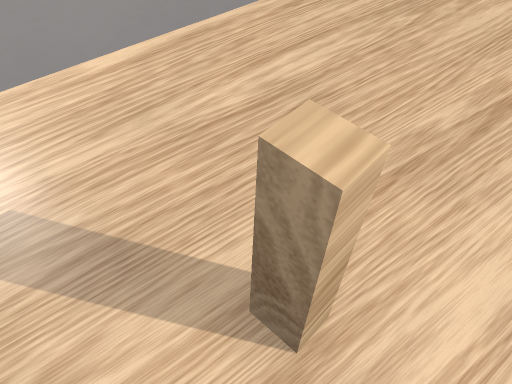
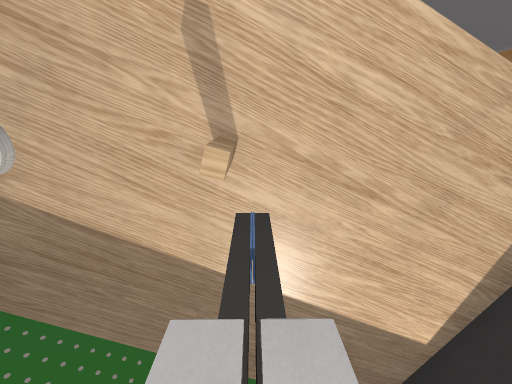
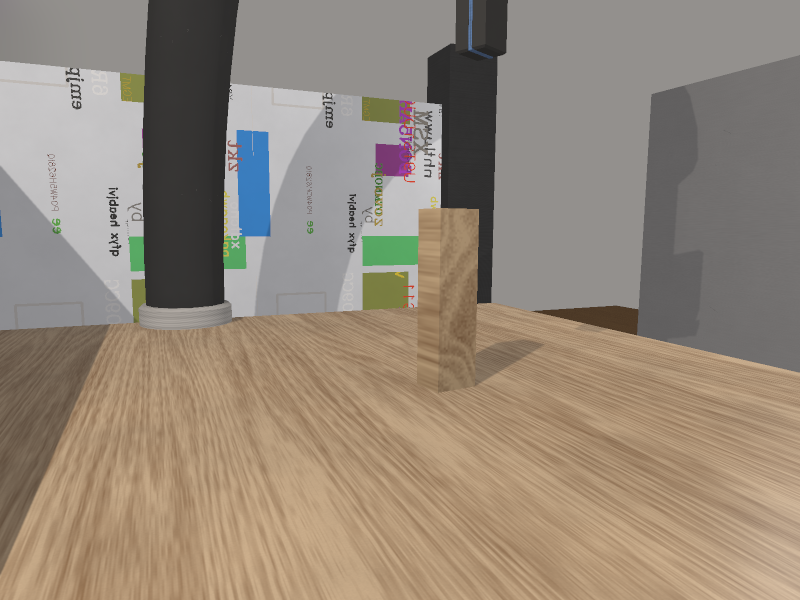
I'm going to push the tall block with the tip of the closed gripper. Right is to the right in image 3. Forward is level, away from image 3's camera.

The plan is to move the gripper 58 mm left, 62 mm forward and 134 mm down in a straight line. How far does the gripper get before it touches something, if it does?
About 94 mm
